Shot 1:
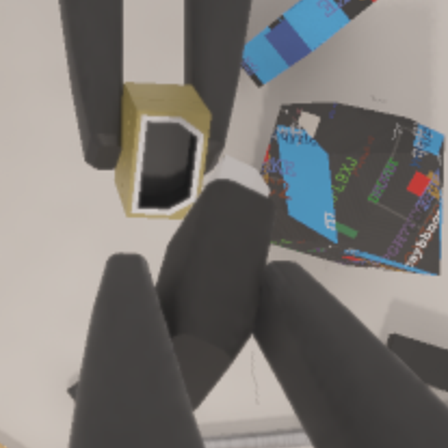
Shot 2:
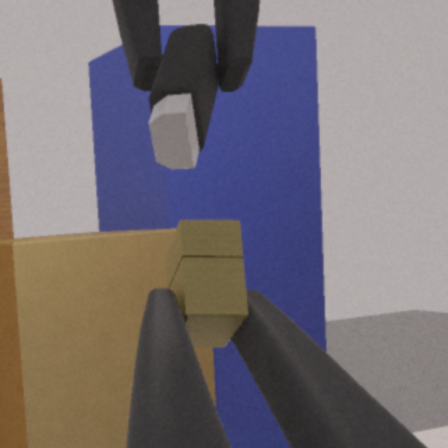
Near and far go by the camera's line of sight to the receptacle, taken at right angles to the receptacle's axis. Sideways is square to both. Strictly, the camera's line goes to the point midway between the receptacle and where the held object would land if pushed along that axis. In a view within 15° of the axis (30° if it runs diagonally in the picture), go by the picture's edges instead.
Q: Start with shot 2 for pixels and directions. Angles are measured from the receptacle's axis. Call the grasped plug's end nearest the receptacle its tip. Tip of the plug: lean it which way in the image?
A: Right
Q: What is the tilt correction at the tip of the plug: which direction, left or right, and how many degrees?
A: Right, 11°
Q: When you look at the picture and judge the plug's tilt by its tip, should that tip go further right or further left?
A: The tip should go further right.
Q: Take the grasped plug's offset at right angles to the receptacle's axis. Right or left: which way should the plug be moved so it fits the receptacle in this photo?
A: right
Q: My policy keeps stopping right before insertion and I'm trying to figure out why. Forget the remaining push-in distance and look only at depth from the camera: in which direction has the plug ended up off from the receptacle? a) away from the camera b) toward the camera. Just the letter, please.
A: b
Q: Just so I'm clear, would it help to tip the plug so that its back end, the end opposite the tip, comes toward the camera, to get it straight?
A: Yes
